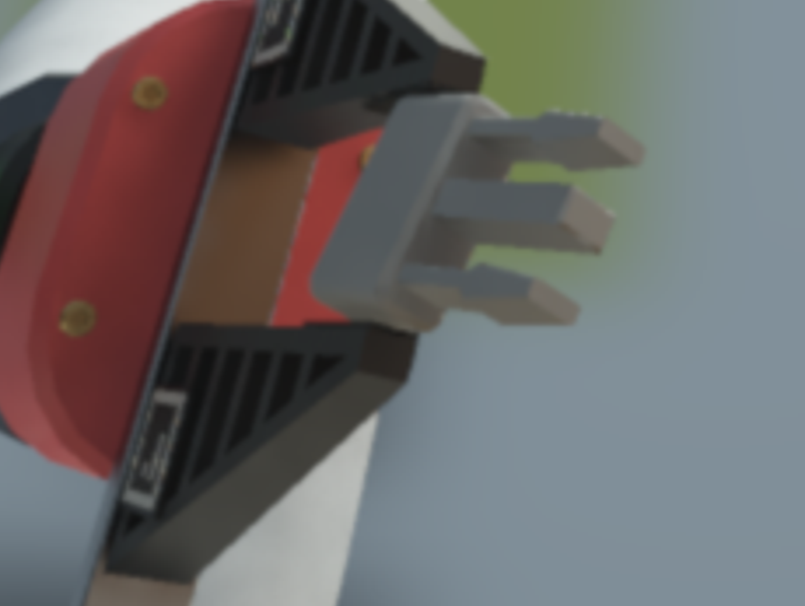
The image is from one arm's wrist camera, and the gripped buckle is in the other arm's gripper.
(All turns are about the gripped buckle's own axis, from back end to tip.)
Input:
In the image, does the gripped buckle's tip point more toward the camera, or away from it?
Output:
toward

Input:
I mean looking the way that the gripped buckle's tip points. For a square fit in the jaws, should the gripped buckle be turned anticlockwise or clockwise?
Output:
clockwise
